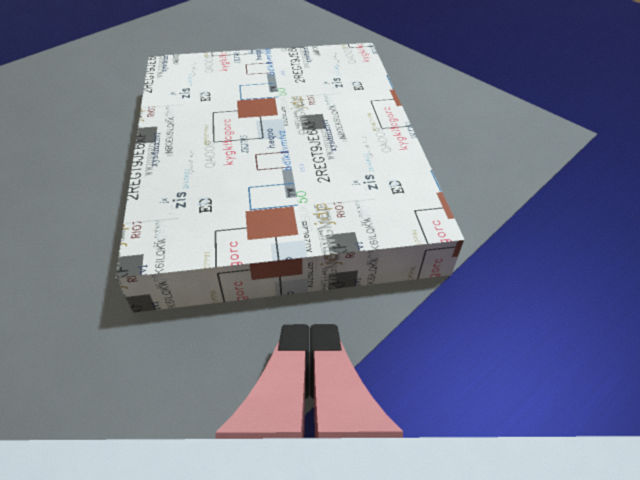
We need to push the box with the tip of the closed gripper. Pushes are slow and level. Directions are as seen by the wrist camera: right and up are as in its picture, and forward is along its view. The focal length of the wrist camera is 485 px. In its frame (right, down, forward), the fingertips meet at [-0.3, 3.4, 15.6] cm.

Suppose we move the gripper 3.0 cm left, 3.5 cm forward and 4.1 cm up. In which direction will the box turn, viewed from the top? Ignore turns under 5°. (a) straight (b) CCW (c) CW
c

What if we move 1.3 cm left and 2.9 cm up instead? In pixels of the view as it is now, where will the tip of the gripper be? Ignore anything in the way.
[270, 257]

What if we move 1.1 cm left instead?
[275, 346]

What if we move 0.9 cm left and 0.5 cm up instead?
[282, 331]
